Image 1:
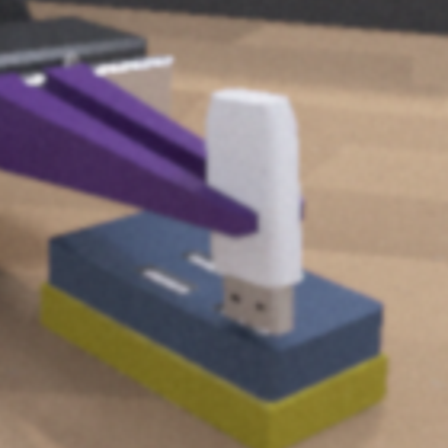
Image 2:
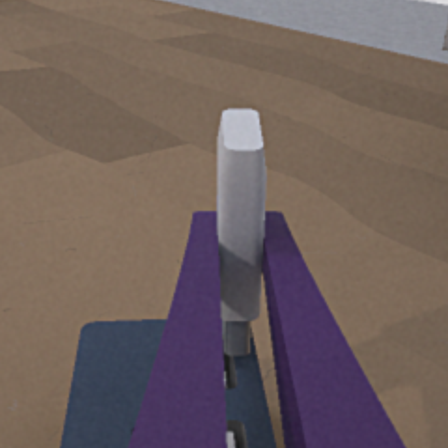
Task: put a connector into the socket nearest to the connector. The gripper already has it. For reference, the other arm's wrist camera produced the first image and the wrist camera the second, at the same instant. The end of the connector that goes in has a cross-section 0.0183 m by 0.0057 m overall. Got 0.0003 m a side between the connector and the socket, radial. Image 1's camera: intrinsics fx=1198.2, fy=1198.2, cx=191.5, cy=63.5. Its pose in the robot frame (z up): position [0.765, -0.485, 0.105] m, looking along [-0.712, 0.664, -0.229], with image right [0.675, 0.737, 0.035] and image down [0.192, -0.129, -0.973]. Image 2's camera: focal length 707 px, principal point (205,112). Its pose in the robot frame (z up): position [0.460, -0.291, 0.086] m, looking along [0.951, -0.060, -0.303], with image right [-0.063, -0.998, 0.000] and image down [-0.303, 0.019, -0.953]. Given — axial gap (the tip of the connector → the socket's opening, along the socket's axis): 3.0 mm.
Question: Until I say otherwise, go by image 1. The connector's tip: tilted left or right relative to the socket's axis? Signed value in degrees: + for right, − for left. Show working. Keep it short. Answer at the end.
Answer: Tip at (258,321)
50 mm back along its center line: (249,98)
If it were straight, that would be at (269,102)
The difference has a component of 20.8 px left
At about 4.72 px/mm, that's 20.8 / 4.72 = 4.4 mm
Its top leans asin(4.4 / 50) = 5° that way, so its tip points right
=> 5
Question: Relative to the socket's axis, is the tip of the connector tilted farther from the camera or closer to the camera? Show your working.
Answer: If it were straight, the connector would be seen about 65° from end-on
It's seen about 70° from end-on
Its top leans 70 - 65 = 5° farther from the camera, so its tip points closer to the camera
=> closer
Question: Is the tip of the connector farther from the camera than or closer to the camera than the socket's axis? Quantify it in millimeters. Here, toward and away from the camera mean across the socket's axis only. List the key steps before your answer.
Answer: Image 1: tip at (258,321), socket at (246,317)
Image 2: tip at (235,327), socket at (219,360)
Let g be the gap along the axis, d the offset away from image 1's camera, and s the offset to the right in image 1
s ≈ 2.6 mm
In image 1 it looks -0.8 mm out along the axis: 0.91 g + 0.42 d = -0.8
In image 2 it looks 7.2 mm out along the axis: 0.8 g - 0.45 d + 0.4 s = 7.2
Solving: g = 3.0 mm, d = -8.4 mm
=> 8.4 mm closer
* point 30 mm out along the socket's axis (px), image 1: (253,192)
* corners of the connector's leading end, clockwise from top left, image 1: (221,315), (240,308), (296,329), (277,335)
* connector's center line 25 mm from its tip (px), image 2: (238,235)
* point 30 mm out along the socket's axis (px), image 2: (220,236)
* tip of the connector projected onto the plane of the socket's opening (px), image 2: (235,338)
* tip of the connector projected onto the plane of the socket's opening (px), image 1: (257,334)
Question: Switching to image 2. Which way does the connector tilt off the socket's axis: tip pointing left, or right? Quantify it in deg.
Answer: 1° left
